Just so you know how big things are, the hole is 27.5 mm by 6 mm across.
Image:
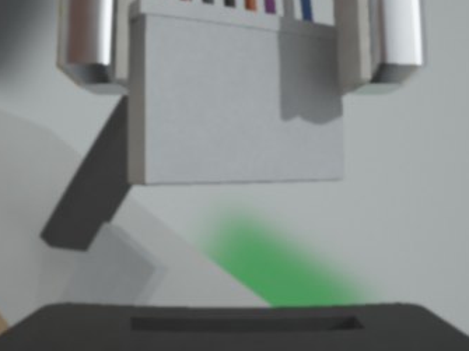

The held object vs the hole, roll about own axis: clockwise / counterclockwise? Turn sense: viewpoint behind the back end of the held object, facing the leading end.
Counterclockwise
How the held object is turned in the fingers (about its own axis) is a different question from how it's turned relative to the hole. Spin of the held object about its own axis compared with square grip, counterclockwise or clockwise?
Counterclockwise
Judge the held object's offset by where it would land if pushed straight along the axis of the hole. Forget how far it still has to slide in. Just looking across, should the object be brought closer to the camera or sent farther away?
closer
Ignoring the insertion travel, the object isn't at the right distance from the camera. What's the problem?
It's too far from the camera.
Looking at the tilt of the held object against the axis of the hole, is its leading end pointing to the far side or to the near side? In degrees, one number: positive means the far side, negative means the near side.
0
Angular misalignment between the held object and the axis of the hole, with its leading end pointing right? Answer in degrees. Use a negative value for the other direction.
1
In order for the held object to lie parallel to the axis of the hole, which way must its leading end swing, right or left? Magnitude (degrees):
1 deg left
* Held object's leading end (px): (244, 183)
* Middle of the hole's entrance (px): (243, 325)
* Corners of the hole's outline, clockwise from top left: (130, 316), (354, 316), (366, 328), (120, 329)
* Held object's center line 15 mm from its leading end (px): (242, 59)
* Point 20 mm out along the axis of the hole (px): (243, 152)
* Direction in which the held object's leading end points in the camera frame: [0.02, 1.00, -0.06]
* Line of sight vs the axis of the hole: 74 deg
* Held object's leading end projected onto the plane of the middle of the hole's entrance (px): (244, 318)
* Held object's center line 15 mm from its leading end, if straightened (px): (244, 59)
